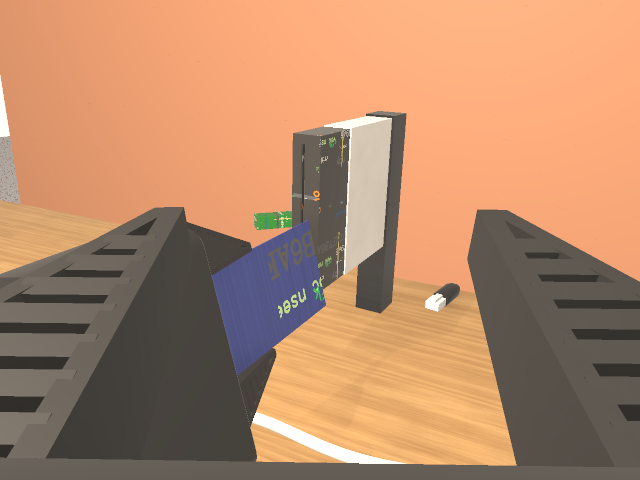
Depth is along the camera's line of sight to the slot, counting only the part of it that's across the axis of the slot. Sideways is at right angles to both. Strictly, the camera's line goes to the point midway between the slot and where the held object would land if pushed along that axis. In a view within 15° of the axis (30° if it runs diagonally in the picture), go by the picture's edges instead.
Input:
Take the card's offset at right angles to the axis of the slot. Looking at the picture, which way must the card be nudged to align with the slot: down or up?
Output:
Up
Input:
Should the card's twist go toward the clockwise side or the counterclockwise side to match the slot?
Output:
clockwise
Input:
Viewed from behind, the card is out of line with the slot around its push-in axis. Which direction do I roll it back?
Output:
Clockwise
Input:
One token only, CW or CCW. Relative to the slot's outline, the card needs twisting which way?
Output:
CW
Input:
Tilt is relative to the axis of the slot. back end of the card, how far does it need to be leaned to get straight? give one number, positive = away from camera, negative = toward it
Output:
-2.9°
